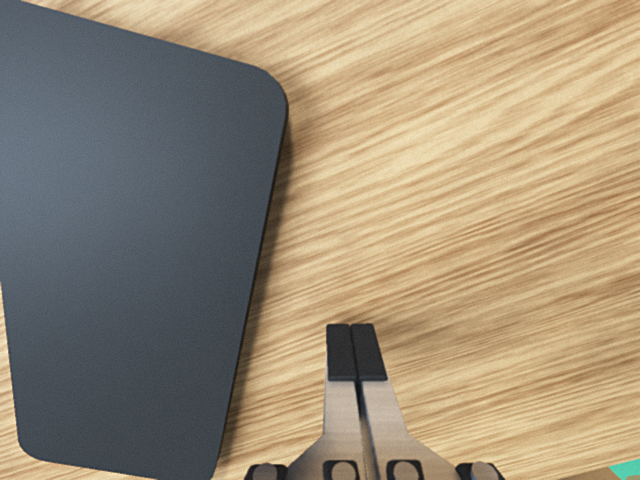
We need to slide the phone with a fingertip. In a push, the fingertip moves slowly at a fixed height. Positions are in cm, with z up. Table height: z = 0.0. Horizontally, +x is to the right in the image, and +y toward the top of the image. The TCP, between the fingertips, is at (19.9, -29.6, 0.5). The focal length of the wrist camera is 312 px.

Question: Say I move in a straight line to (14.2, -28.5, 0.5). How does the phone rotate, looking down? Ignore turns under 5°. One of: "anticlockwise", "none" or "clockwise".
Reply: none

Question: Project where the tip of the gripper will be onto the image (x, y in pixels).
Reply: (187, 315)

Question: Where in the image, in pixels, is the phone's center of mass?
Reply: (133, 302)
